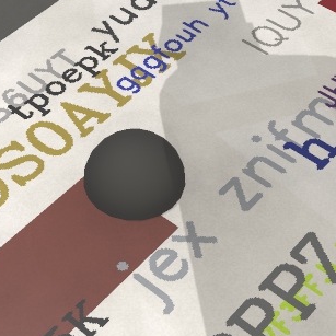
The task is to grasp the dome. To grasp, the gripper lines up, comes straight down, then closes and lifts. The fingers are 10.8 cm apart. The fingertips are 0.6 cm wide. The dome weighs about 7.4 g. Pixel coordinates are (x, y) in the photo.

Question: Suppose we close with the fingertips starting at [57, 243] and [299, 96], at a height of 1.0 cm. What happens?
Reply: It slips out as the fingers close.
